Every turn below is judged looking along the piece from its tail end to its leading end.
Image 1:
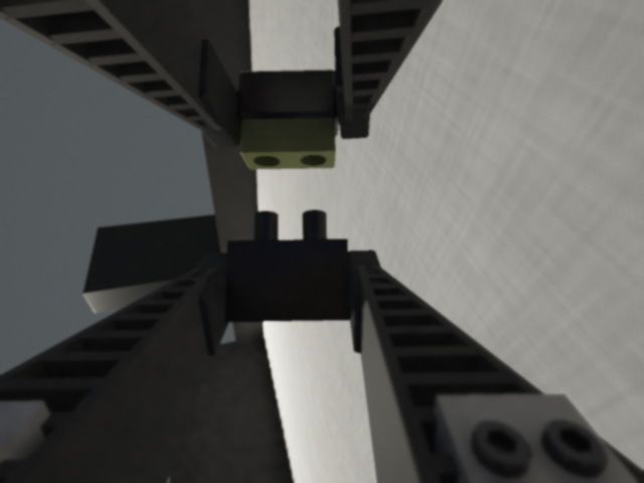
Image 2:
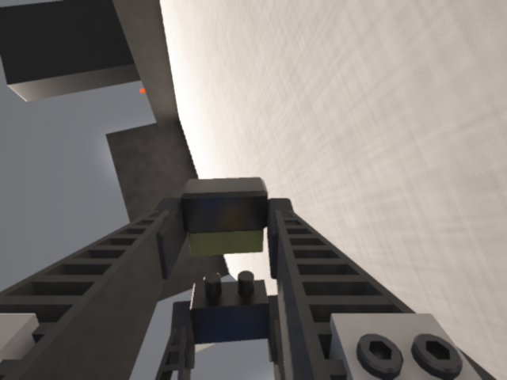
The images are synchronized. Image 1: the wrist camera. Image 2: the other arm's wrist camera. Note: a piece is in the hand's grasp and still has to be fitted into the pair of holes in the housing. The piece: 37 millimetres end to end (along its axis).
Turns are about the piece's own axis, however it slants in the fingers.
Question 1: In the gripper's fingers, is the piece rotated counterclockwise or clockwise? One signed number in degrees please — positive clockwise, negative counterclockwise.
0.0
